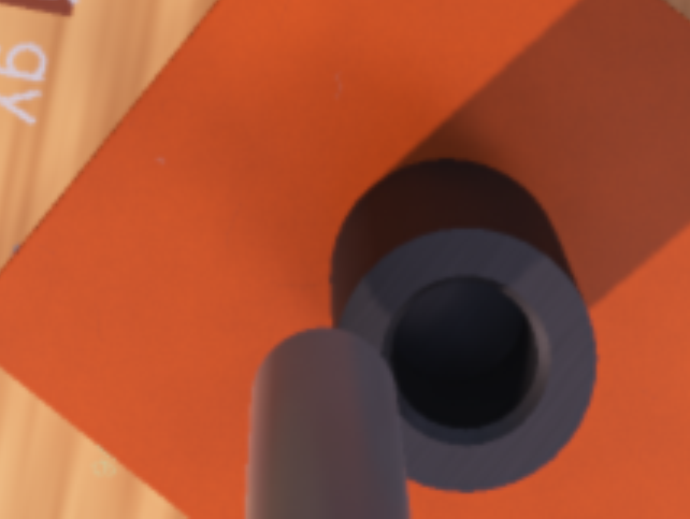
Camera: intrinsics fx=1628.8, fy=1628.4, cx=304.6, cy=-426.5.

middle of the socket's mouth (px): [465, 360]
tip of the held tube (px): [323, 400]
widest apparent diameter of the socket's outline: 149 px
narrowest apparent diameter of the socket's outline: 147 px
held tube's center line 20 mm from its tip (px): [326, 482]
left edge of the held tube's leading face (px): [251, 409]
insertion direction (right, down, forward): [-0.01, 0.00, 1.00]
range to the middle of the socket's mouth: 25.8 cm
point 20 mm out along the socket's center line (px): [481, 434]
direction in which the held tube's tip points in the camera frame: [-0.01, 0.00, 1.00]
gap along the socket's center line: 11.7 mm
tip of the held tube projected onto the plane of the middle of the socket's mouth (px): [322, 359]
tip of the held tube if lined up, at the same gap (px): [474, 401]
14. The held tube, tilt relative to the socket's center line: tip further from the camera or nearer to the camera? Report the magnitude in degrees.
0 degrees
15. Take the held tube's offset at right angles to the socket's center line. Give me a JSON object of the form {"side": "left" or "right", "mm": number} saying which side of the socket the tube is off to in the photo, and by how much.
{"side": "left", "mm": 20.2}
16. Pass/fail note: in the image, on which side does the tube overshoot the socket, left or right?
Left
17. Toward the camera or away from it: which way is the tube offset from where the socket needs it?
Toward
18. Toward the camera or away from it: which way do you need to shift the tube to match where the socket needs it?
Away
